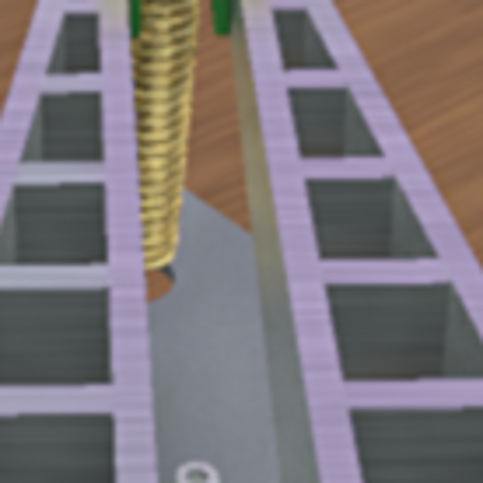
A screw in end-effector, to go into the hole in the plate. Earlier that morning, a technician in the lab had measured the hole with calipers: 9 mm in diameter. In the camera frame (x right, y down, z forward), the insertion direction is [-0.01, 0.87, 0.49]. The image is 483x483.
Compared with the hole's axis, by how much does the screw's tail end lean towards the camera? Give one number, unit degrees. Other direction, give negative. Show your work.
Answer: If it were straight, the screw would be seen about 51° from end-on
It's seen about 52° from end-on
Its tail end leans 52 - 51 = 1° further from the camera, so its tip points nearer to the camera
Answer: -1

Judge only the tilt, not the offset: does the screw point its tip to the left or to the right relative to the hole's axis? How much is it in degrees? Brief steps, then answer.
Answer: Tip at [139, 248]
20 mm back along its center line: [153, 91]
If it were straight, that would be at [145, 93]
The difference has a component of 7.5 px to the right
At about 9.91 px/mm, that's 7.5 / 9.91 = 0.8 mm
Its tail end leans asin(0.8 / 20) = 2° that way, so its tip points to the left
Answer: 2 deg left

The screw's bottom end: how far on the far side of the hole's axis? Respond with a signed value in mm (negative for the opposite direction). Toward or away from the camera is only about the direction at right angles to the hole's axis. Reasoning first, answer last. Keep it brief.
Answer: Tip at [139, 248], hole at [134, 276]
Gap along the axis ≈ 10.2 mm
Pushed straight in, it lands at [136, 322]
Its miss has a component of 45.7 px nearer to the camera
Scale that way ≈ 6.08 px/mm
Offset = 45.7 / 6.08 = 7.5 mm
Answer: -7.5
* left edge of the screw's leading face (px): [103, 245]
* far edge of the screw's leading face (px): [140, 226]
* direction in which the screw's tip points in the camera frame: [-0.05, 0.88, 0.47]
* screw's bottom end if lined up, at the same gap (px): [137, 203]
